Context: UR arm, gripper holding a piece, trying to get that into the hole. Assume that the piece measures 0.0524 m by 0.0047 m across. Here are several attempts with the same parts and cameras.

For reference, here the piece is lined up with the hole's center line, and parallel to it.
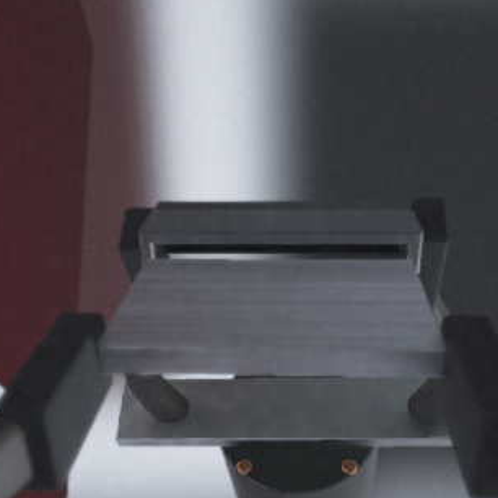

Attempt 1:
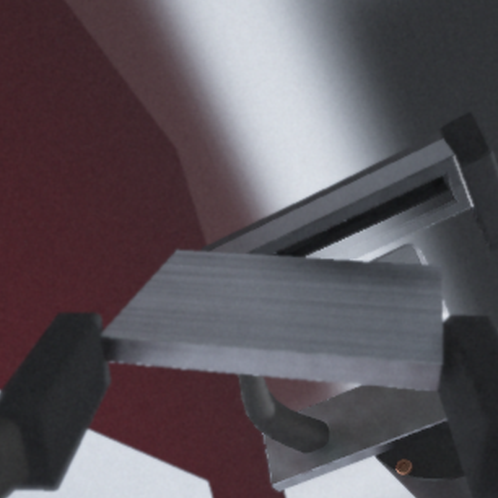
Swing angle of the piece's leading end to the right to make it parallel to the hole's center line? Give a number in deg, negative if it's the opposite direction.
-7
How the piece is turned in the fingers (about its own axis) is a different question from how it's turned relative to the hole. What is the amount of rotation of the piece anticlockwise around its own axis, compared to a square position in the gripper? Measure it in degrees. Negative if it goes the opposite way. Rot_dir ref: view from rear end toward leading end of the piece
0
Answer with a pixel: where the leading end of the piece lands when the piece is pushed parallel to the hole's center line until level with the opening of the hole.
(305, 263)
